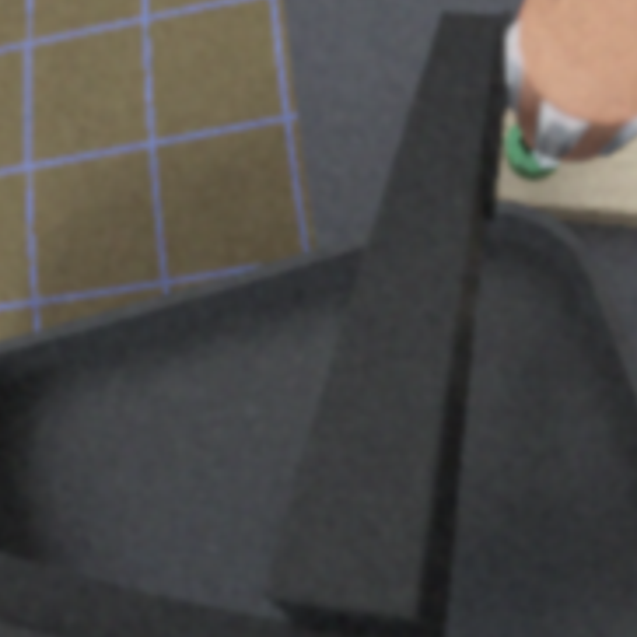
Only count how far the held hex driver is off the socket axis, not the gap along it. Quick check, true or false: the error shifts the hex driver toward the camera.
True

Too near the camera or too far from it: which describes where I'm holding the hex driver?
Too near the camera.

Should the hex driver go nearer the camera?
No

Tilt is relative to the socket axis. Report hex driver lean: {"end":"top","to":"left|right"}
{"end":"top","to":"right"}

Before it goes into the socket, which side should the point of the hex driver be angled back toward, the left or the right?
It should be angled back toward the right.

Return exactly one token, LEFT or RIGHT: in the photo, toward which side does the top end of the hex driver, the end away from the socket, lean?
RIGHT

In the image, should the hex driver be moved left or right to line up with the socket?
Left

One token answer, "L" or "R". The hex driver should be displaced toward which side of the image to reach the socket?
L

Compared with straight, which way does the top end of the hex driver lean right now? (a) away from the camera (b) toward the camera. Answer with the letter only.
b

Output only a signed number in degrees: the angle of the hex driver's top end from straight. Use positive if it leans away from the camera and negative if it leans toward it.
-12

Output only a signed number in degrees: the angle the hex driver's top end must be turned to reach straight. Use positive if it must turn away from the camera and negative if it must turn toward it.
12
